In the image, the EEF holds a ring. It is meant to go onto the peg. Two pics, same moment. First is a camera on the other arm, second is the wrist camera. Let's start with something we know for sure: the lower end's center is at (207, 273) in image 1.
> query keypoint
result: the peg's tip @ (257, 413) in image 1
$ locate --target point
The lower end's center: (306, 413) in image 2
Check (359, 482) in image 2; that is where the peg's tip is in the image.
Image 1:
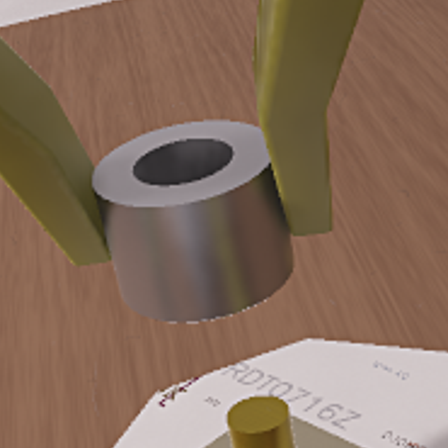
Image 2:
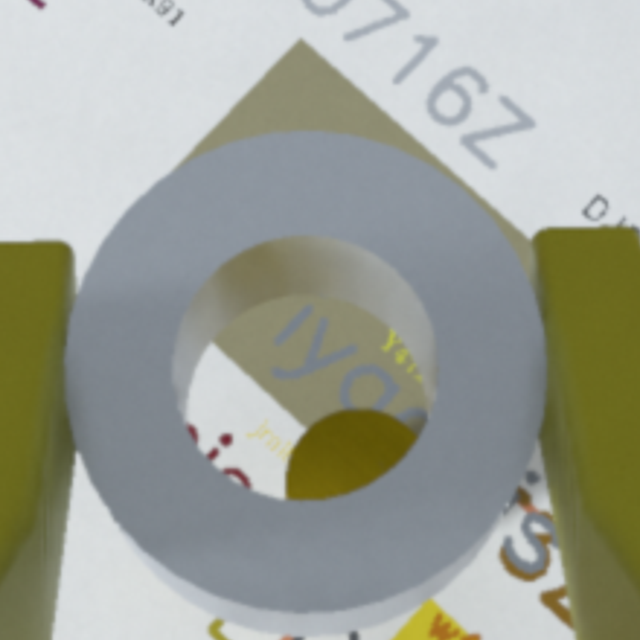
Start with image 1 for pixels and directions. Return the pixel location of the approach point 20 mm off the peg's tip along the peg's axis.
(235, 296)

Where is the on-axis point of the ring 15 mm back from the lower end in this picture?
(186, 177)

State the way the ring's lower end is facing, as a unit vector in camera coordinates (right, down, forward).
[0.19, 0.76, 0.62]

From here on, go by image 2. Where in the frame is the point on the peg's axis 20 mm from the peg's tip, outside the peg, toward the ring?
(363, 428)

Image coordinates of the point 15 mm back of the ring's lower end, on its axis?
(305, 373)

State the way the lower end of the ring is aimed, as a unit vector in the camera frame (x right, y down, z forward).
[0.01, 0.29, 0.96]

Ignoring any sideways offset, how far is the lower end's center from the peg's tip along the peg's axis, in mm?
23.9 mm

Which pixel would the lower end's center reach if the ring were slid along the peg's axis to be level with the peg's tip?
(308, 480)

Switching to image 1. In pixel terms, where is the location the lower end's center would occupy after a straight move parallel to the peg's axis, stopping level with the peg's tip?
(236, 415)

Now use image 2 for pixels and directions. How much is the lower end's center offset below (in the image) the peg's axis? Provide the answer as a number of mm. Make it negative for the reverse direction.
-0.1

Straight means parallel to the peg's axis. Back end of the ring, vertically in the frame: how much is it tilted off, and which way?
2°, down

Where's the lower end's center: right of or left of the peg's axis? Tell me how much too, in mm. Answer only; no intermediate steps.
left, 3.2 mm

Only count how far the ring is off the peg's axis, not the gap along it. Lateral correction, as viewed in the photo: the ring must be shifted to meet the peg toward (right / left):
Right
